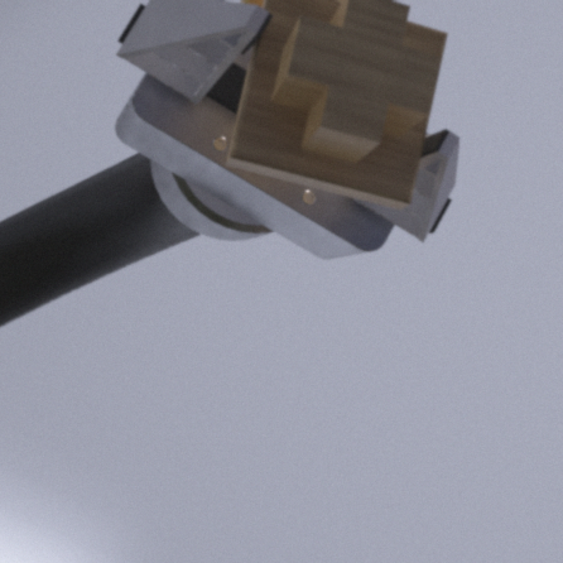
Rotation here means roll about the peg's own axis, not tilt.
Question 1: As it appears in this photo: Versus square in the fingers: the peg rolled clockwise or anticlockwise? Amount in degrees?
17° anticlockwise
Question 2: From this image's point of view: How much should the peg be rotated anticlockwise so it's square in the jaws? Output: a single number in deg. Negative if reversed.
-17
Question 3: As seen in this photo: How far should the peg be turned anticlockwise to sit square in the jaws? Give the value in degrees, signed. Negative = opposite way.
-17
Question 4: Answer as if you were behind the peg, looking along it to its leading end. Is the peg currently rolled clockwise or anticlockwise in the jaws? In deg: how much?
17° clockwise
